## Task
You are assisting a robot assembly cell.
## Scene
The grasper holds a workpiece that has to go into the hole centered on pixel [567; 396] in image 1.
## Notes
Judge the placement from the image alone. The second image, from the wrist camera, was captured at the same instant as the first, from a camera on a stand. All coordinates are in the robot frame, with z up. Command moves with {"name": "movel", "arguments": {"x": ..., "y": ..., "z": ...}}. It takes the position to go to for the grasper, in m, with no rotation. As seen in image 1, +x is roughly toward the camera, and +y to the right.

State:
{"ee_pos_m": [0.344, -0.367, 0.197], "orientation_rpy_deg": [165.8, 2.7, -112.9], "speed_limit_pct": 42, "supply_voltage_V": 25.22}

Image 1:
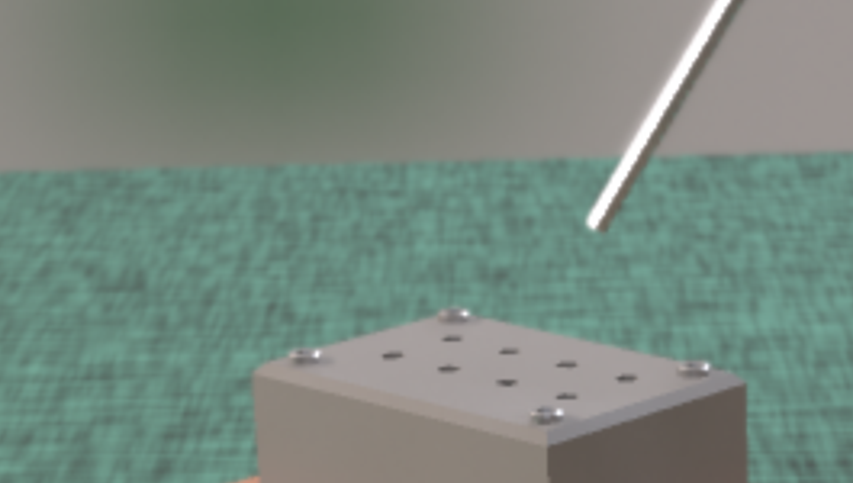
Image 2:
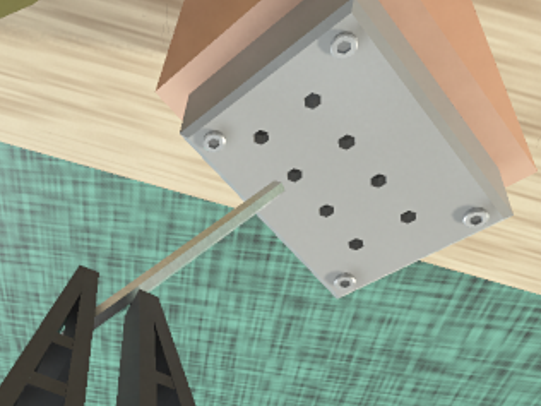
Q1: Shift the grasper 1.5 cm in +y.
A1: {"name": "movel", "arguments": {"x": 0.344, "y": -0.352, "z": 0.197}}
